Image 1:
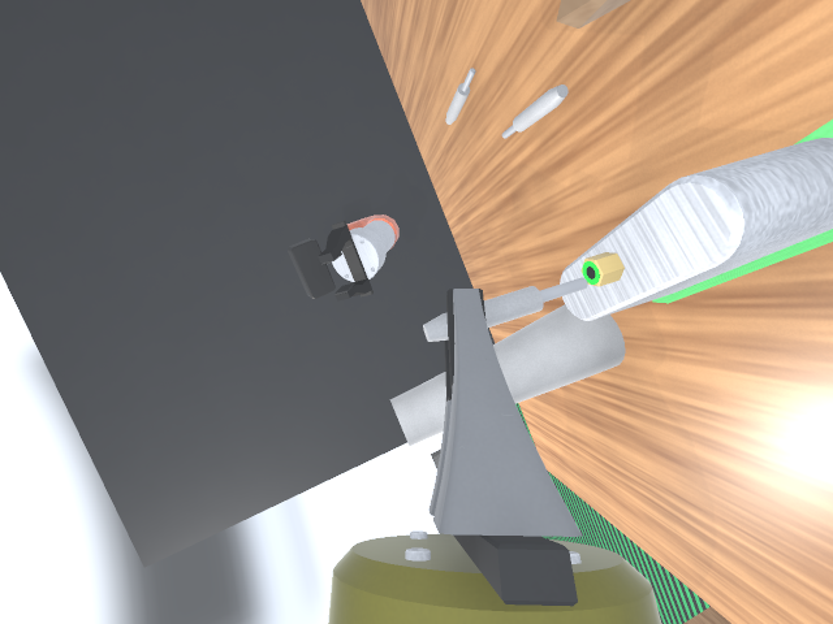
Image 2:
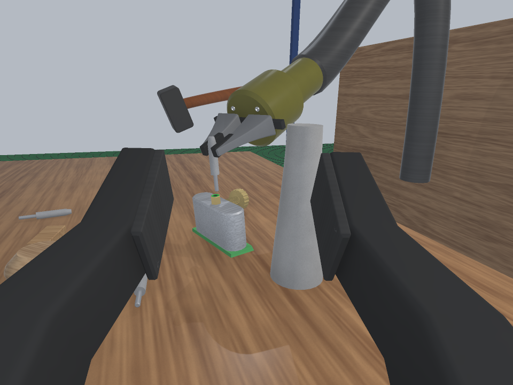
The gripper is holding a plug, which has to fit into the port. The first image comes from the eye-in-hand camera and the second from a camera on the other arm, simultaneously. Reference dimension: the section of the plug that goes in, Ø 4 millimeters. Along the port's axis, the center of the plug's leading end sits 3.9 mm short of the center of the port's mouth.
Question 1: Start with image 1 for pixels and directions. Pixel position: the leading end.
(584, 282)

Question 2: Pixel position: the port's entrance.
(590, 272)

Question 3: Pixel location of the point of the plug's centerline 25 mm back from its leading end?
(516, 304)

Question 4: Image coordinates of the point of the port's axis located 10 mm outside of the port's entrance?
(564, 281)

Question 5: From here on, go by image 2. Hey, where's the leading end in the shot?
(216, 191)

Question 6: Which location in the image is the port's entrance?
(215, 195)

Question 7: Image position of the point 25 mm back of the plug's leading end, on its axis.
(214, 167)

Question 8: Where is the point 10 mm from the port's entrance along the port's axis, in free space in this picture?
(214, 186)

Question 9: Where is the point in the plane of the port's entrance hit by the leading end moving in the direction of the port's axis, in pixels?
(217, 194)

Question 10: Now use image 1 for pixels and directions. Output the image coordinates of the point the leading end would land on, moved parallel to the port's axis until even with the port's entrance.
(595, 279)

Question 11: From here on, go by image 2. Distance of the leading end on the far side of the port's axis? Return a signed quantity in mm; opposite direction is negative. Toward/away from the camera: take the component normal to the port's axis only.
1.8

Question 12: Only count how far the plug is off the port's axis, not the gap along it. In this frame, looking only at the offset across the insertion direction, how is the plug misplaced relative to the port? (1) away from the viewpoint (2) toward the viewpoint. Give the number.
1

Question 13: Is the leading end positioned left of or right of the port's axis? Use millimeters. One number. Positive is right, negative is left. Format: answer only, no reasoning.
2.0

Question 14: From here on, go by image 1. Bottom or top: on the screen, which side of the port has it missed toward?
bottom

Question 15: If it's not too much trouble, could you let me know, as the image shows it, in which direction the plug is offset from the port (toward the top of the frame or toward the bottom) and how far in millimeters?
Toward the bottom of the frame, 2.5 mm
